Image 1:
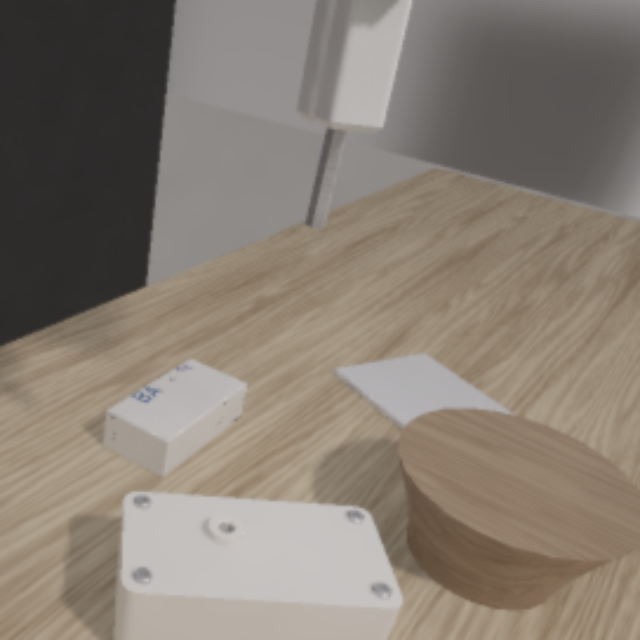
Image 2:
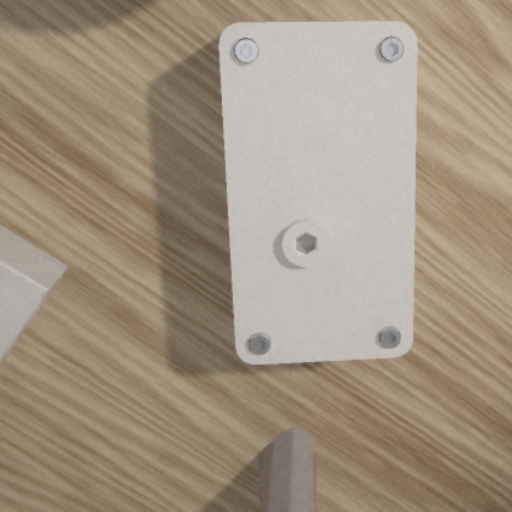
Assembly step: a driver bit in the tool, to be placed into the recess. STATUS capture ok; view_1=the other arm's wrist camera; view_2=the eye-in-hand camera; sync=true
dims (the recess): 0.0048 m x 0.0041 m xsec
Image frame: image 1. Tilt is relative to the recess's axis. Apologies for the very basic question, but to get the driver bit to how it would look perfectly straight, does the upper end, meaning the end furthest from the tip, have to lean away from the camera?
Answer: No
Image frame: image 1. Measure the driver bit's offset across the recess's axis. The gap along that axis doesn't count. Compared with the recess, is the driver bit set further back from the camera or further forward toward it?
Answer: Further back
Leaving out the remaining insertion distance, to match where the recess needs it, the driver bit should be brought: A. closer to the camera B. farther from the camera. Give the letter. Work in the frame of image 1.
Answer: A
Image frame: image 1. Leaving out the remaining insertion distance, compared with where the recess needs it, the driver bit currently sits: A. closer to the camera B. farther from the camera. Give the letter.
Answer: B
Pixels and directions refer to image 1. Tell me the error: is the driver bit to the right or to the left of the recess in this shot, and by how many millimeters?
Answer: To the right, 5 millimeters
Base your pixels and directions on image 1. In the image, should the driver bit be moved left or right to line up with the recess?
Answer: Left
